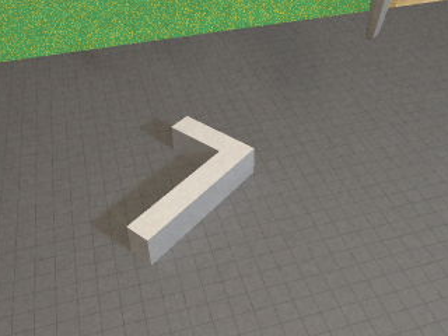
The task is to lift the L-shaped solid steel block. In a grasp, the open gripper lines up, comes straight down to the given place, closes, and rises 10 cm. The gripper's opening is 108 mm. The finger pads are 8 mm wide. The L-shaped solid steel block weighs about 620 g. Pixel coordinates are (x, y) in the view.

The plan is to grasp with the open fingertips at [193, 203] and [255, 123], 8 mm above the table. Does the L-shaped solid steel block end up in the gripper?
No
